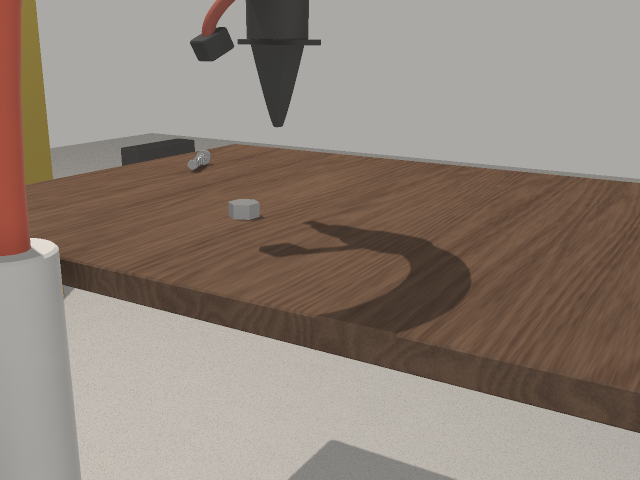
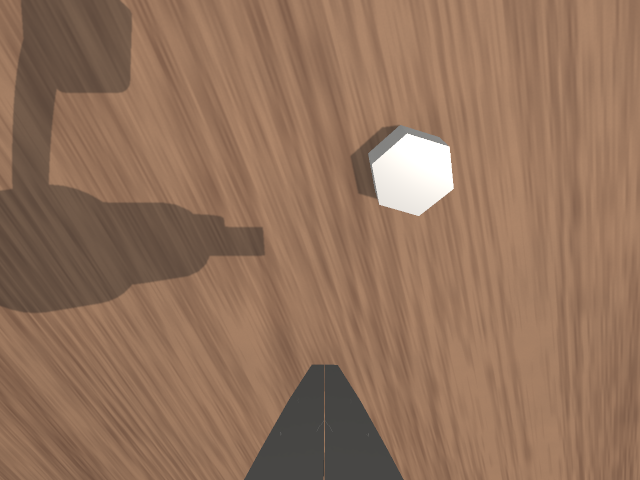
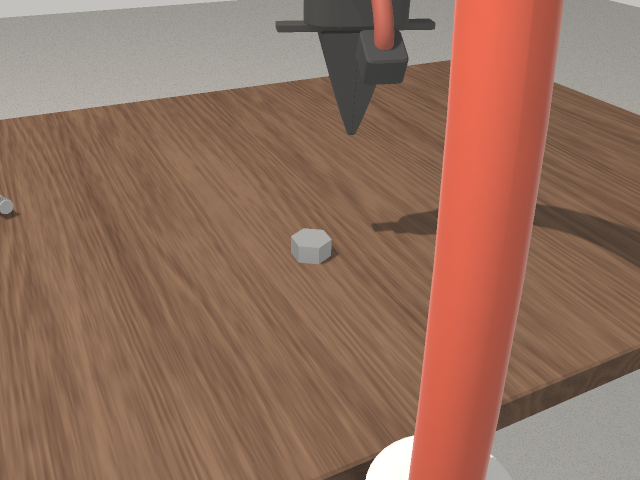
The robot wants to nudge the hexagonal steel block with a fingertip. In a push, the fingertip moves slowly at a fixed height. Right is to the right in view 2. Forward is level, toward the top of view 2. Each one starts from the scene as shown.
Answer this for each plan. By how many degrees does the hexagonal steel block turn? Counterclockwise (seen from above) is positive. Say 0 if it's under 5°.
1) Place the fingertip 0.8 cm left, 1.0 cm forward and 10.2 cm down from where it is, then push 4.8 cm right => 42
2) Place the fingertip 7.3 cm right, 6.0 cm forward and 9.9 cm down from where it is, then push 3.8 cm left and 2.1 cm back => 21
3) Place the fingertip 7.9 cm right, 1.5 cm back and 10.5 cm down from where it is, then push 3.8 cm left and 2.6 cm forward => -22
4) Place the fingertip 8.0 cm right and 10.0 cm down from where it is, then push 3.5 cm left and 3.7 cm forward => 42
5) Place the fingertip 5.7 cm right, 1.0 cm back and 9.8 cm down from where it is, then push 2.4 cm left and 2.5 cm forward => -32
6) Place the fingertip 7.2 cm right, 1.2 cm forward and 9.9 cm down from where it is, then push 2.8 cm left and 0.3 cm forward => -12
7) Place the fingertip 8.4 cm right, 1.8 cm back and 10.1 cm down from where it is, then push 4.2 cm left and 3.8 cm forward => 0
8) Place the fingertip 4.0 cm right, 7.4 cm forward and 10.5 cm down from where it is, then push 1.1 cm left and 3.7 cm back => 17
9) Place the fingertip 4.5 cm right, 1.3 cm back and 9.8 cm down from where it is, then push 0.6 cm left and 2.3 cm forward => 0
